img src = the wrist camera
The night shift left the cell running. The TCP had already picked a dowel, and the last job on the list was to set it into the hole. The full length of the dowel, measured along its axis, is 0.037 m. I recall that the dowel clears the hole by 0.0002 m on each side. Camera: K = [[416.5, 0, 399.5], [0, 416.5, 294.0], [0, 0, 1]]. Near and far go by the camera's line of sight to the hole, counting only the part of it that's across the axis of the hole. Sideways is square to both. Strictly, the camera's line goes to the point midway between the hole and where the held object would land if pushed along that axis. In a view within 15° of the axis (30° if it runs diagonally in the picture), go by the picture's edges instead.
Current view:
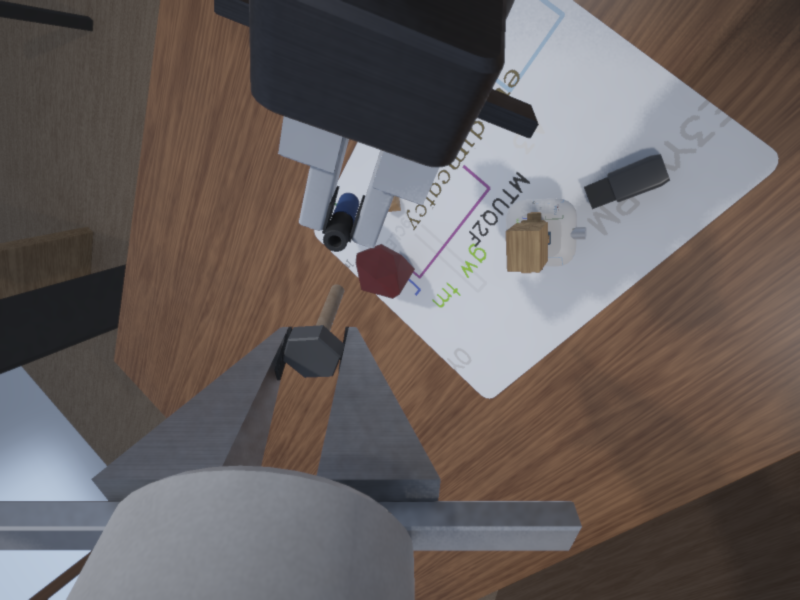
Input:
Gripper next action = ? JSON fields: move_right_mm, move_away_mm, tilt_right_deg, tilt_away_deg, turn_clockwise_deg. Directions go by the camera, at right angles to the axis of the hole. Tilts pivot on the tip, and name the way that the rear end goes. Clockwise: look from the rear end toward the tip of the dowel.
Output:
{"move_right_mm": -6.9, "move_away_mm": -4.0, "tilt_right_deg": 3, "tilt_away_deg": -1, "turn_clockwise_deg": 0}
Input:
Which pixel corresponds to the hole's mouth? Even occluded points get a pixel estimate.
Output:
(334, 241)
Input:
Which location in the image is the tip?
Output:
(337, 290)
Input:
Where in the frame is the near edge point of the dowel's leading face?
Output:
(339, 285)
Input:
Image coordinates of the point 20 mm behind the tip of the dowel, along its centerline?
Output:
(324, 324)
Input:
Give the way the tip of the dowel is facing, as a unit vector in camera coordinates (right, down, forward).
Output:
[0.10, -0.58, 0.81]
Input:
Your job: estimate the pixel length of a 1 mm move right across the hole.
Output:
2.4
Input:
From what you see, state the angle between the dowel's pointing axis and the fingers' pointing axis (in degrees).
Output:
6°
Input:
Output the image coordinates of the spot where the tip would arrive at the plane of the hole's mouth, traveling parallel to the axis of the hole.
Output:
(348, 254)
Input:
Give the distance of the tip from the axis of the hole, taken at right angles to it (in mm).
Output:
8.0 mm
